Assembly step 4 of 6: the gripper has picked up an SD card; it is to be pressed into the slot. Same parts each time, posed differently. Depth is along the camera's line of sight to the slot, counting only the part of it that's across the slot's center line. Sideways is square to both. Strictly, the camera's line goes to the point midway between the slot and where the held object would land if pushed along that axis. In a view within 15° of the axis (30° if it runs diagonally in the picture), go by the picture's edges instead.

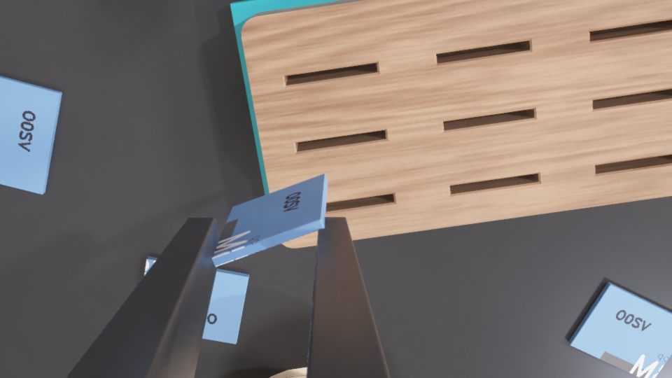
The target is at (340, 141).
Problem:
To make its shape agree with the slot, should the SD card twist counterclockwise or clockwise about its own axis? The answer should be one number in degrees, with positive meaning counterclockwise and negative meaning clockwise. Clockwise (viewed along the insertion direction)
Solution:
-13
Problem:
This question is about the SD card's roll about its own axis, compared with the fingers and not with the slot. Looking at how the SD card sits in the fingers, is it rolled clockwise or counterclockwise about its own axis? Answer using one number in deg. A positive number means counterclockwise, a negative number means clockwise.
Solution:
+20
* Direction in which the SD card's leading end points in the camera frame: [0.01, -0.30, 0.95]

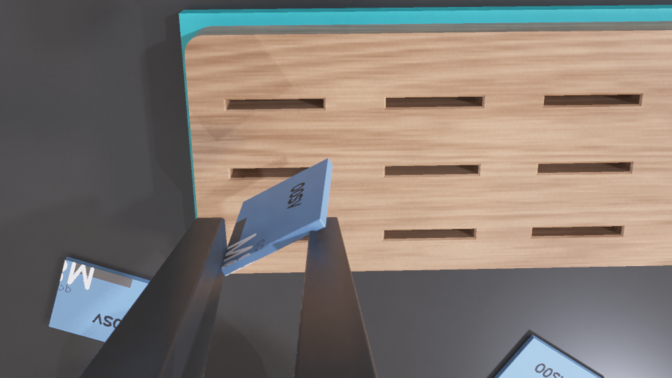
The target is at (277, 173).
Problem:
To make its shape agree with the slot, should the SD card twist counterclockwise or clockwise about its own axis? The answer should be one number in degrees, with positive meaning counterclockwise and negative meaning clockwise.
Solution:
-29
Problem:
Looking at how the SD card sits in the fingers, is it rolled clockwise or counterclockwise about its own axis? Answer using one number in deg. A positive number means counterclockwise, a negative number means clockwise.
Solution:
+29
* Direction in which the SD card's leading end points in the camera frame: [0.04, -0.41, 0.91]

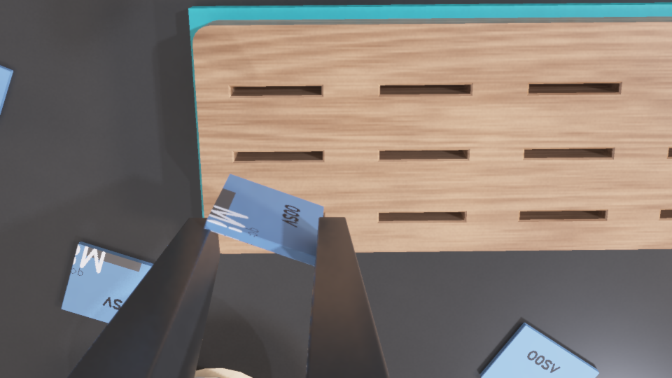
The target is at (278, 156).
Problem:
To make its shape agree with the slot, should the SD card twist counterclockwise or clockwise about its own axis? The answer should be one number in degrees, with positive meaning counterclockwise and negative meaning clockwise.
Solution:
+21
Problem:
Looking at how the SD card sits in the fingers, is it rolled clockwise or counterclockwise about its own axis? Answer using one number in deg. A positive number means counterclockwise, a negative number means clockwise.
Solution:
-21
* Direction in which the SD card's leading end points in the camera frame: [0.01, -0.30, 0.95]

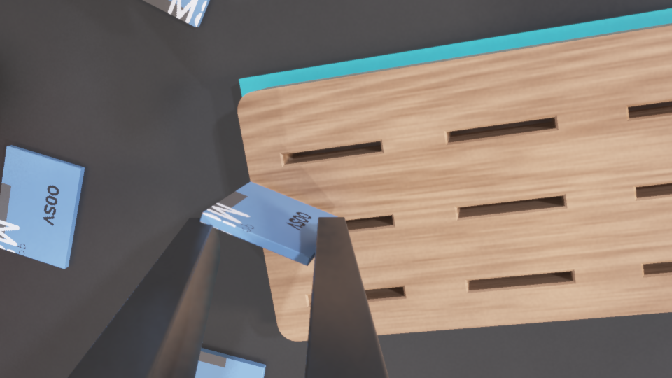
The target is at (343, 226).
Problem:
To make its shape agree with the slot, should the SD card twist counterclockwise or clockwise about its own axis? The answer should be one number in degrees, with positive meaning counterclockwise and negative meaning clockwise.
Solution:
+29
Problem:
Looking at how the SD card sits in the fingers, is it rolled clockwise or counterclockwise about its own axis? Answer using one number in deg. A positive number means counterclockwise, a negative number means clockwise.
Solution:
-20
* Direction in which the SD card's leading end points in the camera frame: [0.19, -0.20, 0.96]

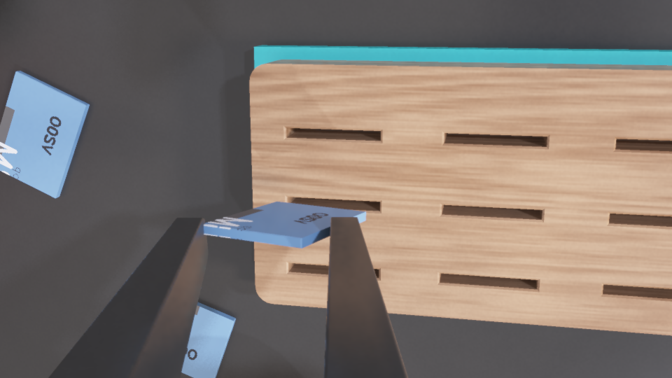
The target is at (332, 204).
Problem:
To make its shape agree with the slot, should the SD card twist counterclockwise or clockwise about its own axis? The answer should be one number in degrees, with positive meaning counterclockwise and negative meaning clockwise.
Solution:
0
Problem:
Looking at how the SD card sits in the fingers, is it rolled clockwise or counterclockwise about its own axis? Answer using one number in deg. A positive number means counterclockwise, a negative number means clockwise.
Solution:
-2
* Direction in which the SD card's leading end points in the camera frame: [0.43, -0.13, 0.89]

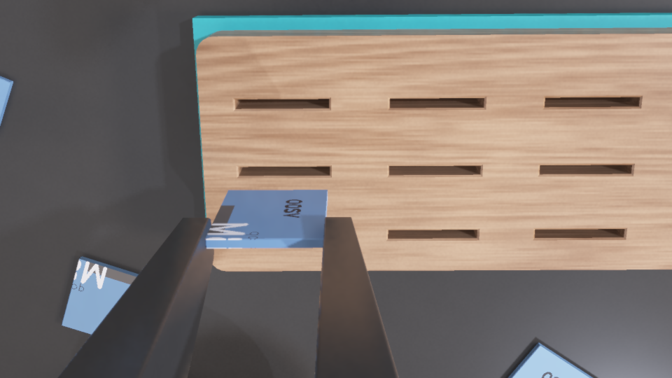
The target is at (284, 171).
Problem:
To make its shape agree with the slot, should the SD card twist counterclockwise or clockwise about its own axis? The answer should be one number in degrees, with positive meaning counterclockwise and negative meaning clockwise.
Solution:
0
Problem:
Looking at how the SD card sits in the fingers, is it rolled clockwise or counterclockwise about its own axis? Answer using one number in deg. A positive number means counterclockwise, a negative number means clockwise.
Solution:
0
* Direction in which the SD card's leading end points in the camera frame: [0.01, -0.30, 0.95]

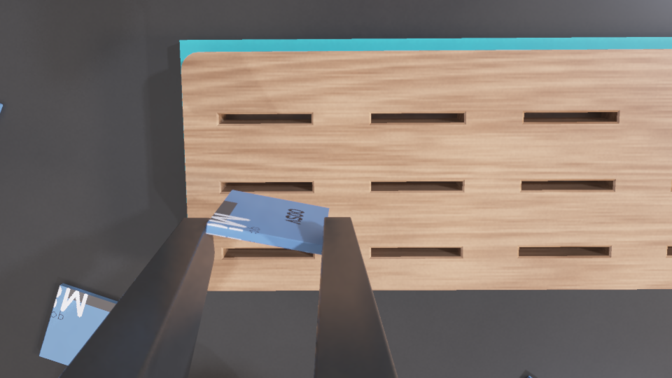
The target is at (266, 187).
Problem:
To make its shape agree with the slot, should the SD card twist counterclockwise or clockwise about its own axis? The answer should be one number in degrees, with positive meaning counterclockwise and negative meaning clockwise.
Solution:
+11
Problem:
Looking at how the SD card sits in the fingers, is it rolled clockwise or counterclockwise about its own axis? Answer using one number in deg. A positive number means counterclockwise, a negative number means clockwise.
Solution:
-11
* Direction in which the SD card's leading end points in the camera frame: [0.02, -0.21, 0.98]

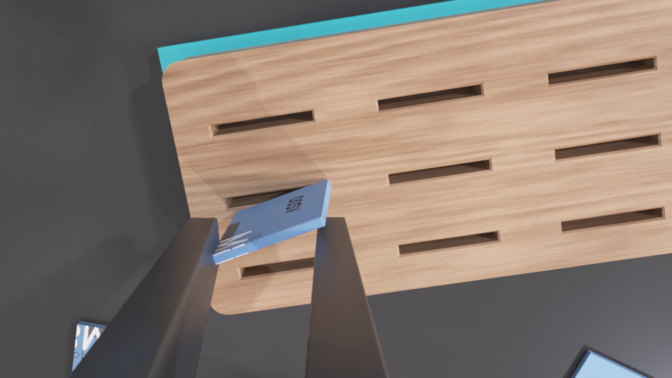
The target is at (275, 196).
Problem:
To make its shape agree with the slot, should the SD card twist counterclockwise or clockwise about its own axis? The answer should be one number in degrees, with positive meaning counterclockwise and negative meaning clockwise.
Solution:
-12
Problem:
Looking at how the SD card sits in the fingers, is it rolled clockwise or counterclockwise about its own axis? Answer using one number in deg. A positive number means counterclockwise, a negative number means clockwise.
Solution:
+20
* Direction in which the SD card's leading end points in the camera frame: [0.03, -0.25, 0.97]
